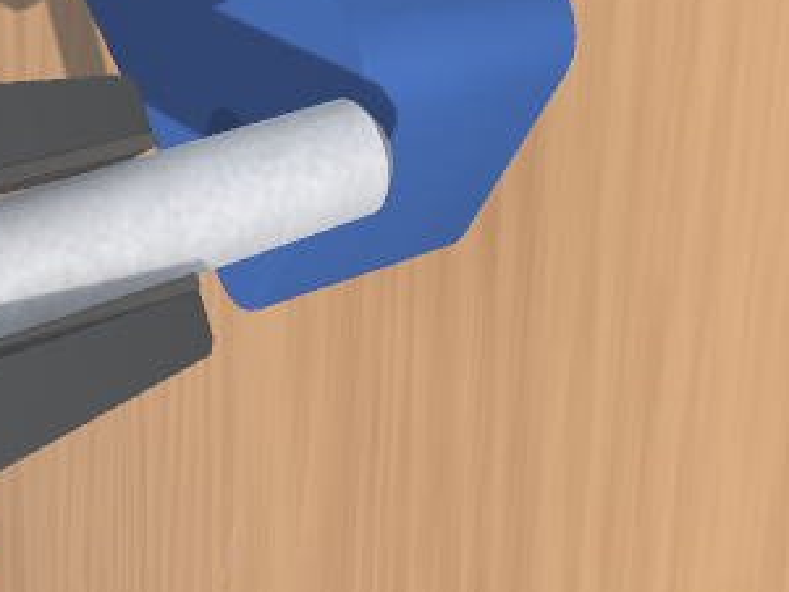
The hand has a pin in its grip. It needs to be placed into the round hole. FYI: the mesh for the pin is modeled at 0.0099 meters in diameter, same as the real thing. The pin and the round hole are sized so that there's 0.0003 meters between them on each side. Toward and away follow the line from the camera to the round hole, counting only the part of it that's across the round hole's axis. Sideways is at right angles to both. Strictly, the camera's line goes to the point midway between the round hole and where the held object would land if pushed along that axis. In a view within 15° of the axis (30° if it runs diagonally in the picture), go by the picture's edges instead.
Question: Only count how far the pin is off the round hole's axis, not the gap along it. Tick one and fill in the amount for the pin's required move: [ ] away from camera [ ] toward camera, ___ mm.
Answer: Away from camera, 30.0 mm
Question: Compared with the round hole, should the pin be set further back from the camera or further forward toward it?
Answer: Further back
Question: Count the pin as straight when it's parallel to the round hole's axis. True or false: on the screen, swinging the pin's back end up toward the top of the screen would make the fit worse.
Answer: False
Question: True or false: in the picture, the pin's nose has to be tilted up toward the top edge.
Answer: False
